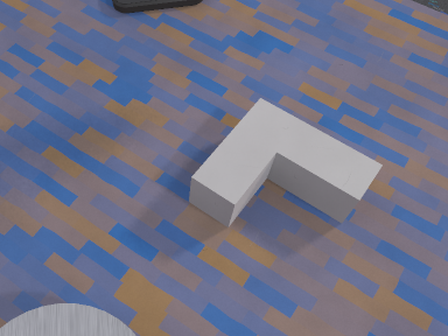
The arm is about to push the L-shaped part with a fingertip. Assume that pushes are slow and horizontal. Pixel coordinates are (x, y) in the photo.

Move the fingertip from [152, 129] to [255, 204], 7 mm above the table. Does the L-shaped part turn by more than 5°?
Yes.
